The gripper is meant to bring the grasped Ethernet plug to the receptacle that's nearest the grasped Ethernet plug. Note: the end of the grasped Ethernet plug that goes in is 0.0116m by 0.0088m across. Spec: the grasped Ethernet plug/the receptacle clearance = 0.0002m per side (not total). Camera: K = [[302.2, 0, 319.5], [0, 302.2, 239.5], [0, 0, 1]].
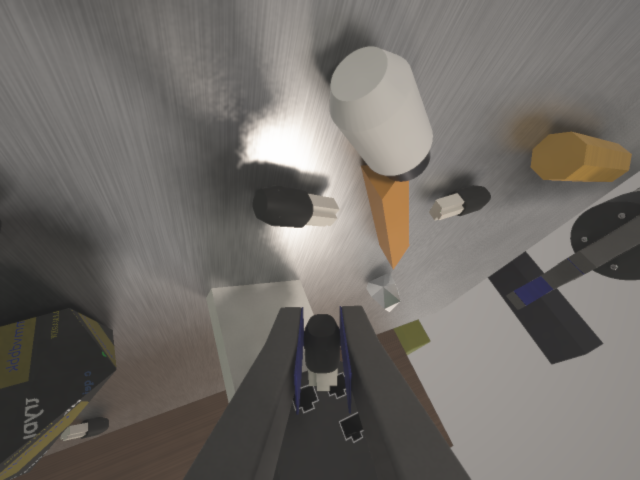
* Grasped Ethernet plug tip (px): (322, 378)

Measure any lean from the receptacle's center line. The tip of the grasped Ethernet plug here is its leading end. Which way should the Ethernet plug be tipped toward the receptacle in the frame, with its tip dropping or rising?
rising

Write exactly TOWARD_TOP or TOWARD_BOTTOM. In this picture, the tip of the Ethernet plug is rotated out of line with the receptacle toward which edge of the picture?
TOWARD_BOTTOM
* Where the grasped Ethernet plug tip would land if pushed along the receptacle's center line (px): (307, 387)

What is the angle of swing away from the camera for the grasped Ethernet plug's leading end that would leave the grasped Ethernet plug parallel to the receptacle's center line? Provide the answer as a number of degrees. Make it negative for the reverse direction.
-20

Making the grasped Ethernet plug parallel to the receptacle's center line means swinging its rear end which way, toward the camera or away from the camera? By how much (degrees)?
Away, 20°

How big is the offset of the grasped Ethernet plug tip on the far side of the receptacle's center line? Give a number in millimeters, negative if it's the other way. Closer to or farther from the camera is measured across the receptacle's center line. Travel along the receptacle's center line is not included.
3

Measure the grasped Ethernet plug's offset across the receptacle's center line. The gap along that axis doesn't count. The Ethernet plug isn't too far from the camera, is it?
Yes, it is.

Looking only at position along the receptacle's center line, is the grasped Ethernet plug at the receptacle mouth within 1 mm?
No

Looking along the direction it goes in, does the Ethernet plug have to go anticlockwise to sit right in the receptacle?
Yes

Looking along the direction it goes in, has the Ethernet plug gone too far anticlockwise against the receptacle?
No
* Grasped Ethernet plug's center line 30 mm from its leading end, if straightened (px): (364, 353)
